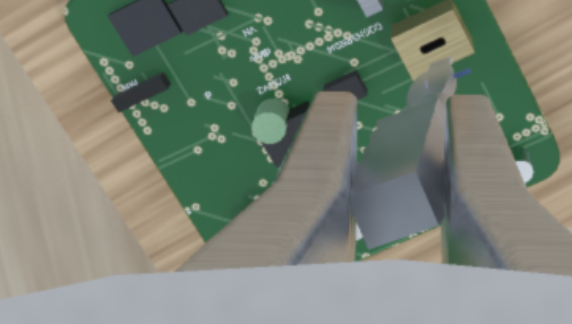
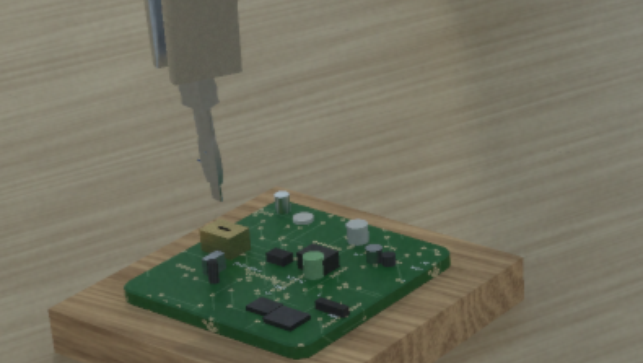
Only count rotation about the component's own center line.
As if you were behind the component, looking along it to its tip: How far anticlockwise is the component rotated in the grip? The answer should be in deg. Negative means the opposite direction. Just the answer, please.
+24

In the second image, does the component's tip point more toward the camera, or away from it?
Away
